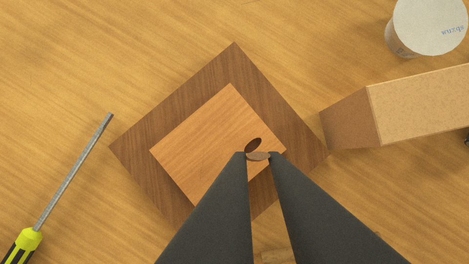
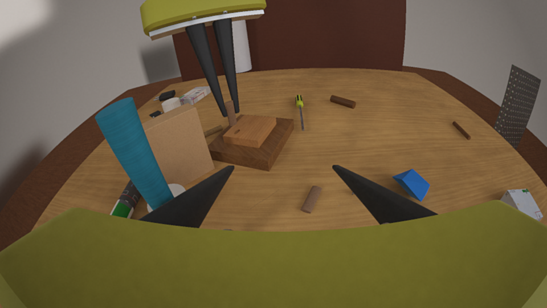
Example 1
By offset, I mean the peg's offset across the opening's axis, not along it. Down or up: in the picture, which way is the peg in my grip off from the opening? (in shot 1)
down
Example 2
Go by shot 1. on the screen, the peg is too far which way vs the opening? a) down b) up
a
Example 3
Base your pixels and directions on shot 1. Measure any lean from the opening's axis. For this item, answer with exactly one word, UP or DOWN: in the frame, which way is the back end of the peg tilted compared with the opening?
UP
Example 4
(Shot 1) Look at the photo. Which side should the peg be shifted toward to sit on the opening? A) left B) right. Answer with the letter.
A
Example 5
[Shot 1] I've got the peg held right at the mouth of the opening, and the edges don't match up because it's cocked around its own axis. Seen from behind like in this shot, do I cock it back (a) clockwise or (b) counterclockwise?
b
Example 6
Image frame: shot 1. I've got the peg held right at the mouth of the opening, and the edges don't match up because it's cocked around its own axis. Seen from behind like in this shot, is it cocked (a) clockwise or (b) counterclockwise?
a
